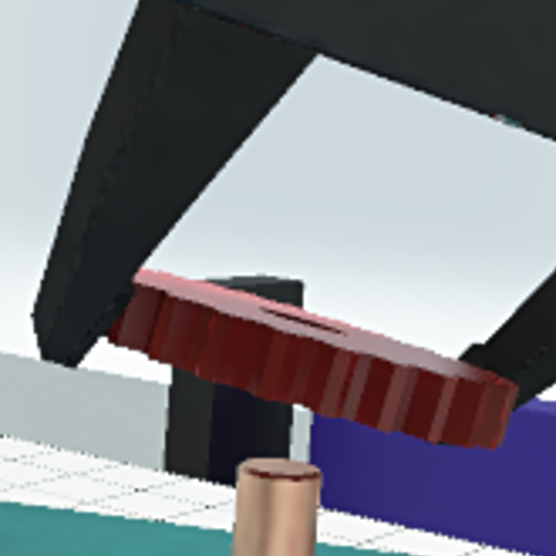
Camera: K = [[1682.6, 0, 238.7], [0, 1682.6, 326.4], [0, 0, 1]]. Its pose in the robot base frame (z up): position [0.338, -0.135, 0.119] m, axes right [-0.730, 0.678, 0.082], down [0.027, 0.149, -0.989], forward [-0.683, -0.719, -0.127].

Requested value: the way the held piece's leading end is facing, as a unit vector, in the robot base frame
[0.18, -0.10, -0.98]
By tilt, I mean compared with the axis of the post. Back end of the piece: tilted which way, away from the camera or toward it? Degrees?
Away from the camera, 3°
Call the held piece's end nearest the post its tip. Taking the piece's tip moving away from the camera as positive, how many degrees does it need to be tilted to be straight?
3°
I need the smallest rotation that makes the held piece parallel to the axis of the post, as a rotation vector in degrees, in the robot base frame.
[6, 11, 0]
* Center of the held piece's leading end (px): (285, 379)
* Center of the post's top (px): (280, 466)
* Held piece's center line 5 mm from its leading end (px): (296, 343)
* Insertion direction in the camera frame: [-0.08, 0.99, 0.13]
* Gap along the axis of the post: 11.6 mm
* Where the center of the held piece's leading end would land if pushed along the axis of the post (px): (278, 465)
